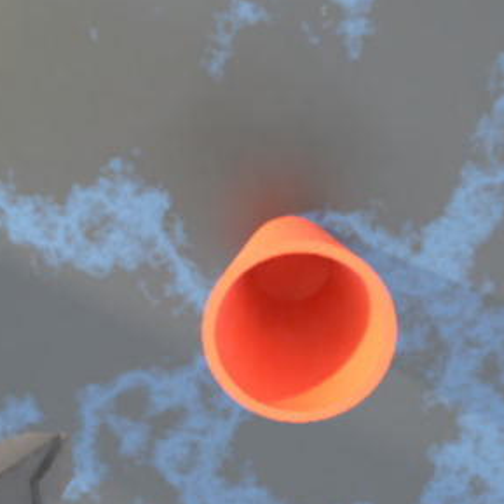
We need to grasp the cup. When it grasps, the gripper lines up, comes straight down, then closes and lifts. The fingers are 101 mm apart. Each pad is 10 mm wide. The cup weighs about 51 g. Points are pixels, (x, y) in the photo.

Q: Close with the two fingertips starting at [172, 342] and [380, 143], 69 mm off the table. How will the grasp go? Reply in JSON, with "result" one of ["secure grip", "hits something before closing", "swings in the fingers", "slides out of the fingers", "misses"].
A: {"result": "secure grip"}
